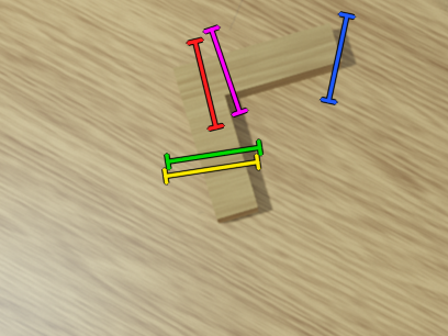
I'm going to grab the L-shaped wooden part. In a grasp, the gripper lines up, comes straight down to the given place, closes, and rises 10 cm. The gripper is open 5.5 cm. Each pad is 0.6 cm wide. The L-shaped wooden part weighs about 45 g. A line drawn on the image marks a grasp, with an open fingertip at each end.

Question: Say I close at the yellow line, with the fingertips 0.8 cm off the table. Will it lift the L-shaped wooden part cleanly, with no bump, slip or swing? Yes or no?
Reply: Yes
